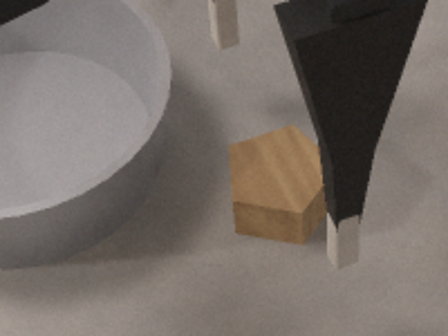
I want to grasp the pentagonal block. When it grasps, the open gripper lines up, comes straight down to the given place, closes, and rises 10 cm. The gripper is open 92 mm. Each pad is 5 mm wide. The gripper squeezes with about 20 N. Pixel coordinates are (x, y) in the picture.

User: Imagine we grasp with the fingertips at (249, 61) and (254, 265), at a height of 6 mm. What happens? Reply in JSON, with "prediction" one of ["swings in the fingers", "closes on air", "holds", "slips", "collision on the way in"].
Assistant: {"prediction": "holds"}
